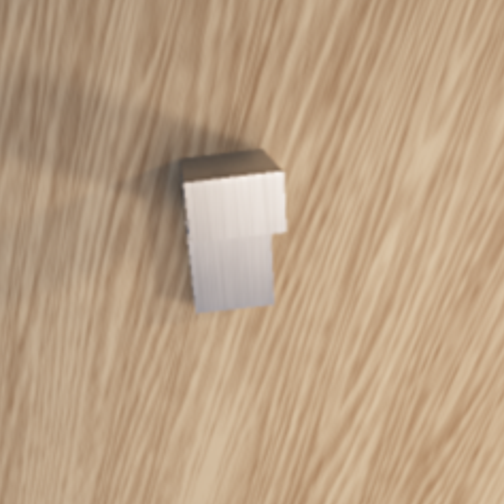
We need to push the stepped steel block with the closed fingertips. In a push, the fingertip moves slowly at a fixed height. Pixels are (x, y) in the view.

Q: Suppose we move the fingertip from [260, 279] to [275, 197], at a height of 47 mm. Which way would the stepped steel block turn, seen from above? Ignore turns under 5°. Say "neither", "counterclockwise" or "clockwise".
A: counterclockwise
